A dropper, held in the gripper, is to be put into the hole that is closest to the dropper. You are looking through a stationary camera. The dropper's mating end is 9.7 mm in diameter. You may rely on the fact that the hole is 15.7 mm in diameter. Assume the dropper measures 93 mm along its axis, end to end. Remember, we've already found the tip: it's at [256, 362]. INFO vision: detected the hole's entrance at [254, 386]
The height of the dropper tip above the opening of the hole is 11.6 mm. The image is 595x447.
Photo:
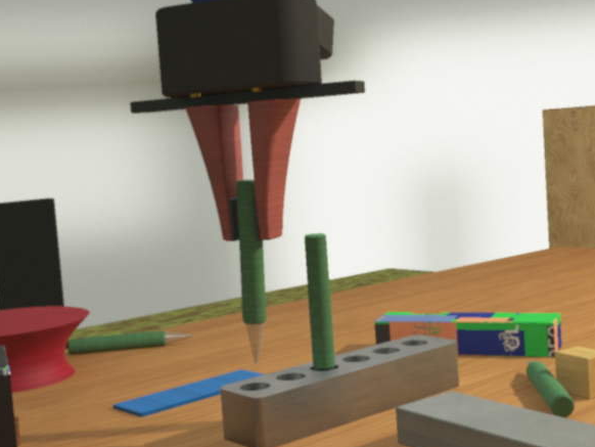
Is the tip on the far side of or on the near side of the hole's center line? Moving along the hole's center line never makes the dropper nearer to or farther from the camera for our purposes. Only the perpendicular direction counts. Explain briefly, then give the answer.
Tip at [256, 362], hole at [254, 386]
Gap along the axis ≈ 11.6 mm
Pushed straight in, it lands at [258, 384]
Its miss has a component of 1.6 px to the far side
Scale that way ≈ 0.5 px/mm
Offset = 1.6 / 0.5 = 3.2 mm
Final answer: Far side
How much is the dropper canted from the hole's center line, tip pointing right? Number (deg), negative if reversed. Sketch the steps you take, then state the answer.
Tip at [256, 362]
50 mm back along its center line: [252, 265]
If it were straight, that would be at [249, 265]
The difference has a component of 3.0 px right
At about 1.99 px/mm, that's 3.0 / 1.99 = 1.5 mm
Its top leans asin(1.5 / 50) = 2° that way, so its tip points left
Final answer: -2
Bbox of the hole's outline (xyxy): [239, 382, 270, 390]
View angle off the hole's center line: 75°
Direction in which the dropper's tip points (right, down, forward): [0.04, 0.99, 0.10]
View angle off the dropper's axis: 76°
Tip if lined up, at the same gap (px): [253, 364]
